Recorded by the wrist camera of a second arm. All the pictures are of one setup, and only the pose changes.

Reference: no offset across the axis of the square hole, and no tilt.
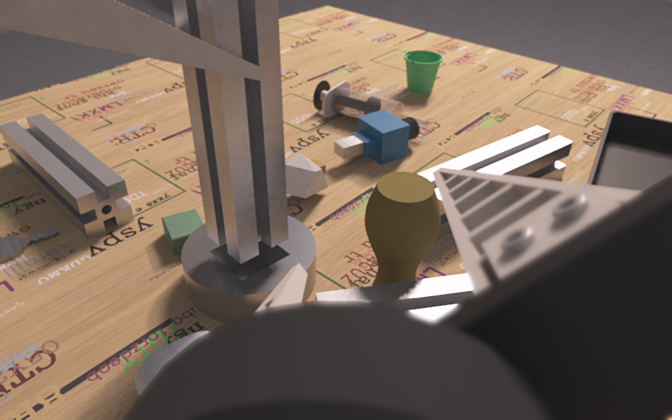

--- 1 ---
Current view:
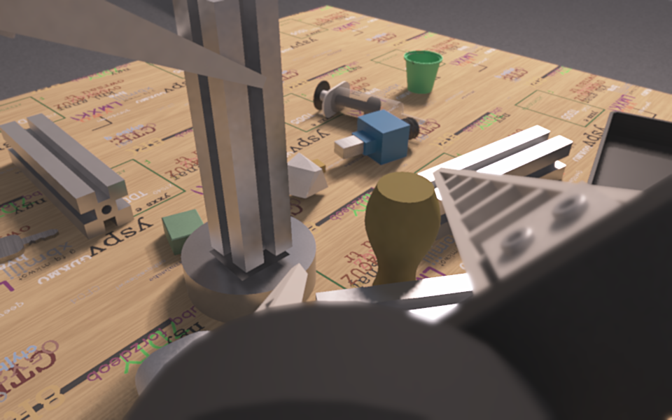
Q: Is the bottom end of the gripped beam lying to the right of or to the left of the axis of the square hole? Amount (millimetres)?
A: right, 1.6 mm

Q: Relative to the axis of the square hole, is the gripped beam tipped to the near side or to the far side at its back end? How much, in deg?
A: far side, 2.4°
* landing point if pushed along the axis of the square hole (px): (252, 255)

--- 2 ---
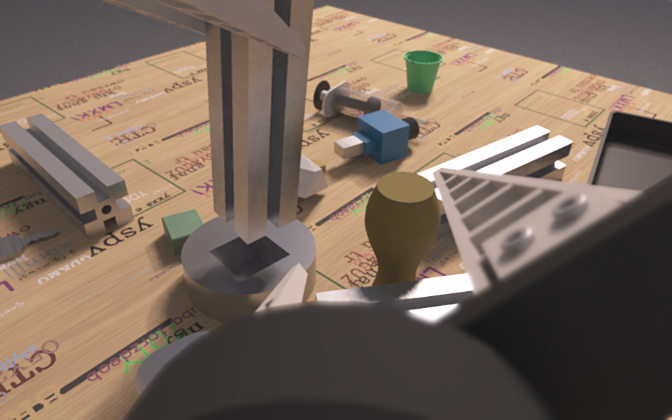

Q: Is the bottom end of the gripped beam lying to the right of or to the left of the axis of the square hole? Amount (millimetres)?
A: right, 4.5 mm

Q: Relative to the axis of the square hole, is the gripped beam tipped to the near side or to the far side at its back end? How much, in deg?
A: near side, 7.0°
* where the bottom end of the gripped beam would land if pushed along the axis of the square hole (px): (257, 248)

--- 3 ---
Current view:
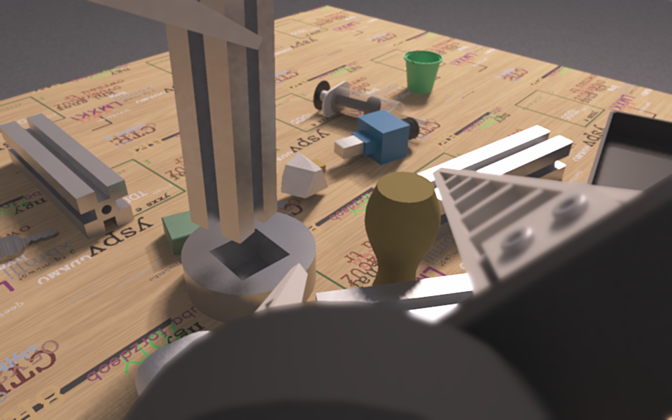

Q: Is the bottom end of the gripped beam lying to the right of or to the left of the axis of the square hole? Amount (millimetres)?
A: left, 5.5 mm

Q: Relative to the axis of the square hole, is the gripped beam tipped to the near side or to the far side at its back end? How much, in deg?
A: near side, 1.2°
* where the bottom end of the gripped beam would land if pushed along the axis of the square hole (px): (239, 258)

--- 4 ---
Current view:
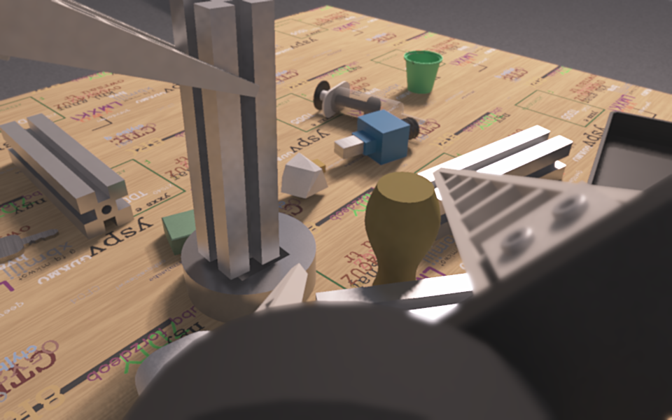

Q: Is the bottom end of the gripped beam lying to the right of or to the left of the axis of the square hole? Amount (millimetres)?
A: left, 5.6 mm

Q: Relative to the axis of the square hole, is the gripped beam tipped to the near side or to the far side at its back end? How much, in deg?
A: far side, 3.3°
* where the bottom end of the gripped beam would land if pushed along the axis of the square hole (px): (239, 259)

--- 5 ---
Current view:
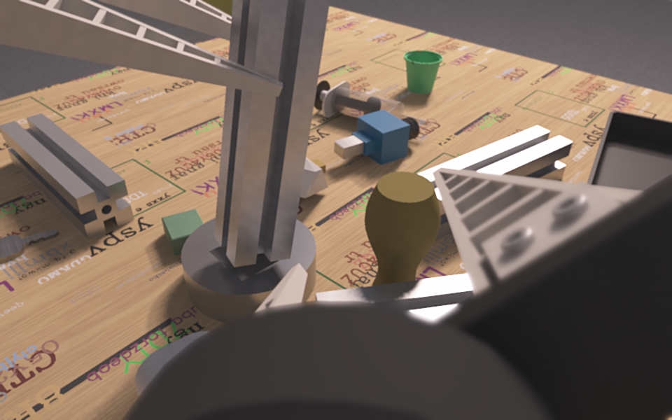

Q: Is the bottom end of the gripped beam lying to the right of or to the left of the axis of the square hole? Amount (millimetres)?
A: right, 1.4 mm

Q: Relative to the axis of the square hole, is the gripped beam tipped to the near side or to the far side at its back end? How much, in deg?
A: far side, 6.9°
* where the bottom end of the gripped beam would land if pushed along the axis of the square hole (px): (253, 260)

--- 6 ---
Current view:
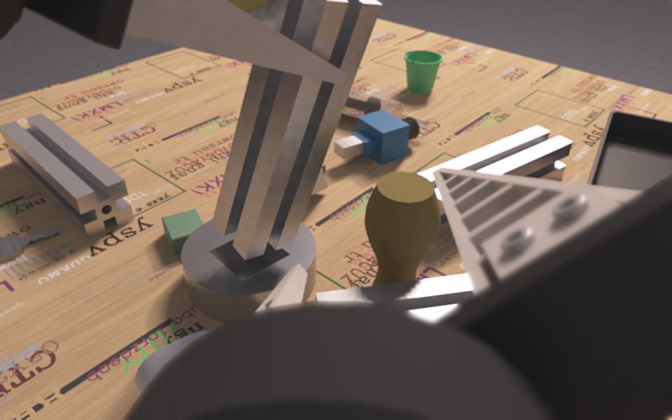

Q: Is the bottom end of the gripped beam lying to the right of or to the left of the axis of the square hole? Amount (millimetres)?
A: right, 2.6 mm

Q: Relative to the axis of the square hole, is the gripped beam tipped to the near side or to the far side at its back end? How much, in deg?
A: near side, 4.2°
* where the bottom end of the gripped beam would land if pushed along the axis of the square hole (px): (255, 257)

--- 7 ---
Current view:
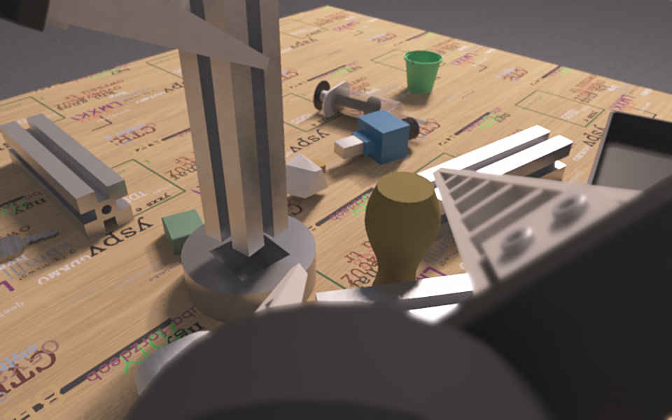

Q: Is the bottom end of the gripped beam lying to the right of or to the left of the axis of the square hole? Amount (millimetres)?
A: right, 0.2 mm

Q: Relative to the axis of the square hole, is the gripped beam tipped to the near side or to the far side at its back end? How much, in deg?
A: 0.0°
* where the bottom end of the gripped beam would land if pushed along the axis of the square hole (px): (249, 250)
